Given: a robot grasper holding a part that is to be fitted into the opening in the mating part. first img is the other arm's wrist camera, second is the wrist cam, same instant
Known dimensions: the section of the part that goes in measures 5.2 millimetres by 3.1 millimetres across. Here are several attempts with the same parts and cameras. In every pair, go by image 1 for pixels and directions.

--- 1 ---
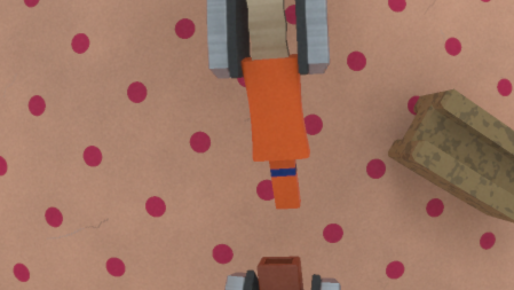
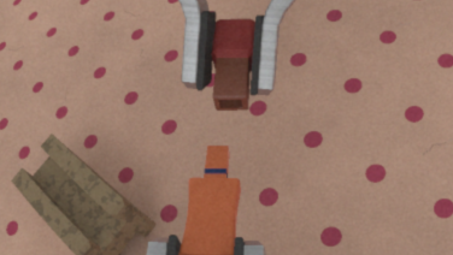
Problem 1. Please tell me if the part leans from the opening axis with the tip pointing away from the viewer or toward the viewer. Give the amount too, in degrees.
Away, 14.4°
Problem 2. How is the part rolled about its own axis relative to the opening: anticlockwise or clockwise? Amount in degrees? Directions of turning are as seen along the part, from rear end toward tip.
Clockwise, 0.6°
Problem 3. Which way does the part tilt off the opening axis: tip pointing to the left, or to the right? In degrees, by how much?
Right, 3.4°
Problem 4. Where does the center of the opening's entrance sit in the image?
(278, 260)

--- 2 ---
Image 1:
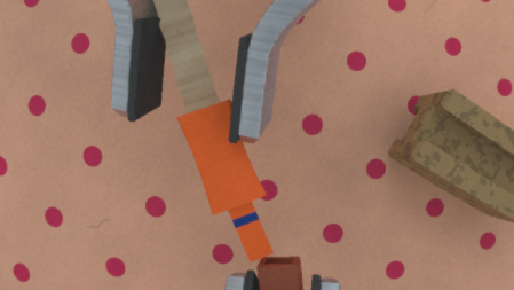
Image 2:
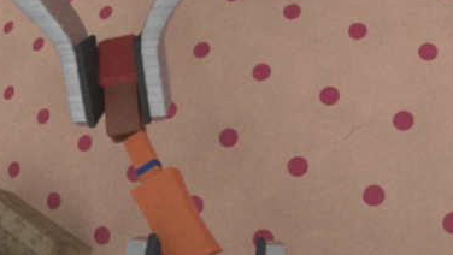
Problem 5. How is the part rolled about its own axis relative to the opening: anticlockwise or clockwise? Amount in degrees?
Anticlockwise, 14.7°
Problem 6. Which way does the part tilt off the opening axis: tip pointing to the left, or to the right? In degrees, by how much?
Right, 17.3°
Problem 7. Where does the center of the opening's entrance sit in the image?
(278, 260)
